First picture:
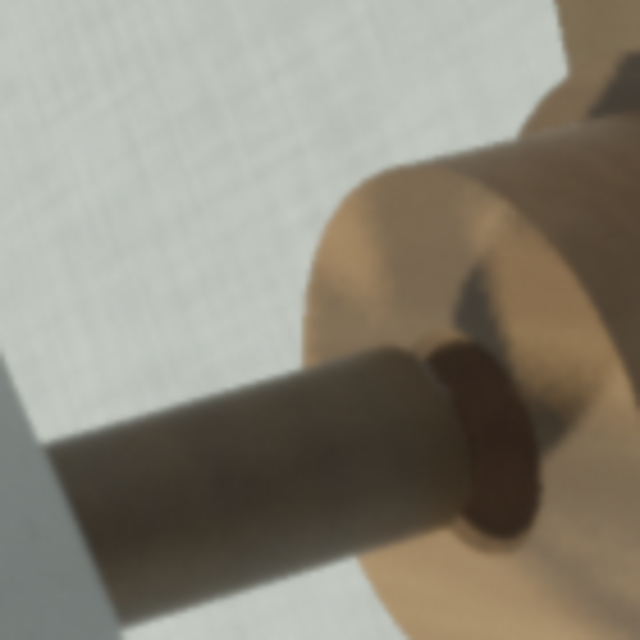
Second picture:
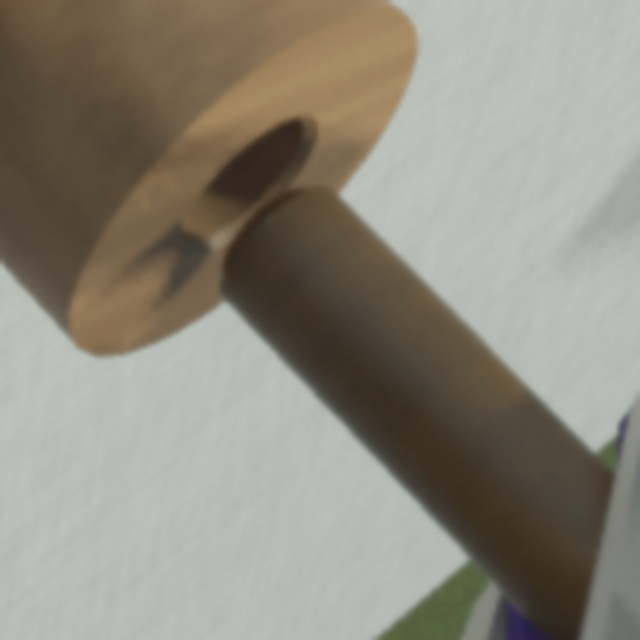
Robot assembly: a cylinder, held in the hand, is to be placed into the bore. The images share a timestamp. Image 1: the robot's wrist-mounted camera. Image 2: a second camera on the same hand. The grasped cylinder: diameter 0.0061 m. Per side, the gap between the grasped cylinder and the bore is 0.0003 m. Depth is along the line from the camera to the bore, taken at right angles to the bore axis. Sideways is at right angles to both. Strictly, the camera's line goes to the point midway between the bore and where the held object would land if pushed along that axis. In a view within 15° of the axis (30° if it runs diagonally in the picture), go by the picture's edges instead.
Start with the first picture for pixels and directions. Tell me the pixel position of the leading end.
(430, 431)

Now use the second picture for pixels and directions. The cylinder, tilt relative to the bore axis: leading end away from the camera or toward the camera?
away

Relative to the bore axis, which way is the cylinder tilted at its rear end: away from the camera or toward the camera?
toward

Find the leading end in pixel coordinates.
(264, 229)

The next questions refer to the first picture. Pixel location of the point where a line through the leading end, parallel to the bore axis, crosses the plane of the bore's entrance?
(471, 420)

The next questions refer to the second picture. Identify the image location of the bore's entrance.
(249, 185)

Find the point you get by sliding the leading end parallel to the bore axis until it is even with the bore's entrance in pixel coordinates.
(237, 201)

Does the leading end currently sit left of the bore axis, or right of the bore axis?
left

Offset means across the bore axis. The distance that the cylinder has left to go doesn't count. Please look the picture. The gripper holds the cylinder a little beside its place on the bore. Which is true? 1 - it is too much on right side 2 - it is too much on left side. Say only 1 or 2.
2

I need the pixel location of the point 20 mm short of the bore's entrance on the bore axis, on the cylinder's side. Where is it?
(608, 552)

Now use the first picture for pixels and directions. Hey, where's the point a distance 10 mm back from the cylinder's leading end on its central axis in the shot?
(176, 508)

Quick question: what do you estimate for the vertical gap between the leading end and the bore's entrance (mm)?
1.7 mm

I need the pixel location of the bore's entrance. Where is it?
(468, 442)

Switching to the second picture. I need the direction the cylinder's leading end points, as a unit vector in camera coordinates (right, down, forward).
[-0.67, -0.61, 0.43]

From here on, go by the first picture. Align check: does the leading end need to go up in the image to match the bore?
no

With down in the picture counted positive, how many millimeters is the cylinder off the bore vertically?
-0.6 mm
